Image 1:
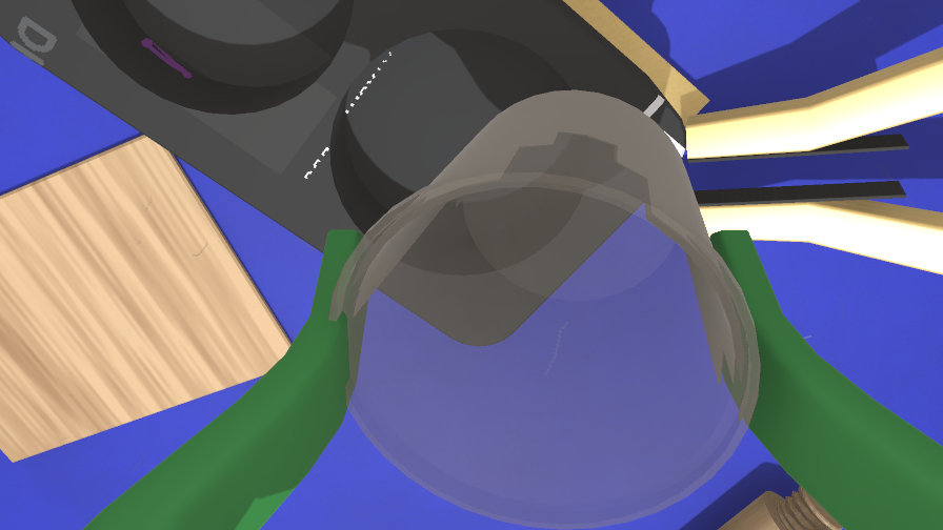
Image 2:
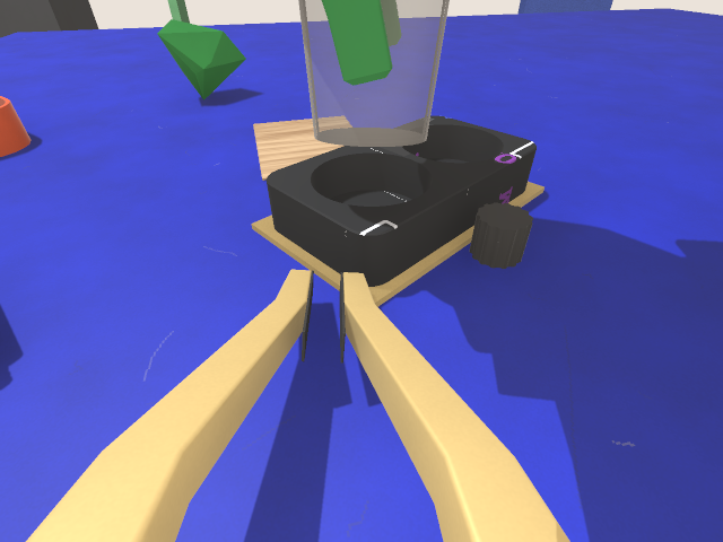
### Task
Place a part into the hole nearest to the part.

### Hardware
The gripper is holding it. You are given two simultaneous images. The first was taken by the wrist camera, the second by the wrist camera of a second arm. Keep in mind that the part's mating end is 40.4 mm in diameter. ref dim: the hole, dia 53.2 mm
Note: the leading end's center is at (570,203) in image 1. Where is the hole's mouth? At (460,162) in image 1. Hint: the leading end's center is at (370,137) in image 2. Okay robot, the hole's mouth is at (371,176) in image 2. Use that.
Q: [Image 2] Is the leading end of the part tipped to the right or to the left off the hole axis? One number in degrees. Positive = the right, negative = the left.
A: -1
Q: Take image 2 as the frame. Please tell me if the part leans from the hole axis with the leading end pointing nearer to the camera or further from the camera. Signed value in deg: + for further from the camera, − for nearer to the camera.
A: -12
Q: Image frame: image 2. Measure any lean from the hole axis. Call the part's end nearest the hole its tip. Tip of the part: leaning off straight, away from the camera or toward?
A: Toward
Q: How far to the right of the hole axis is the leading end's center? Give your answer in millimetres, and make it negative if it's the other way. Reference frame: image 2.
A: -0.4
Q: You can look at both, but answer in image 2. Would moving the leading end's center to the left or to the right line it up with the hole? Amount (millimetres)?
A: Right, 0.4 mm
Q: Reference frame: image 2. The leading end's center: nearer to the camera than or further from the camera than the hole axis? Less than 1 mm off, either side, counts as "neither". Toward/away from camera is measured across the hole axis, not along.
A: Nearer
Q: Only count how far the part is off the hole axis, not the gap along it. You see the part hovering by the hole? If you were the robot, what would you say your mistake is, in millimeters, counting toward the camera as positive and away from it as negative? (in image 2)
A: +19.8 mm
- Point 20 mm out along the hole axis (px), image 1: (458,201)
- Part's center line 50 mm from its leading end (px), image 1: (532,373)
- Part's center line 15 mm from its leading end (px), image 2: (371,91)
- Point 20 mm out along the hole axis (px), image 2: (371,130)
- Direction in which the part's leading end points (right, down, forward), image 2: [-0.01, 0.89, 0.46]
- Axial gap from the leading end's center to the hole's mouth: 24.6 mm
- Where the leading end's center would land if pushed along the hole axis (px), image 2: (370,198)
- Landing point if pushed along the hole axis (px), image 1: (557,154)
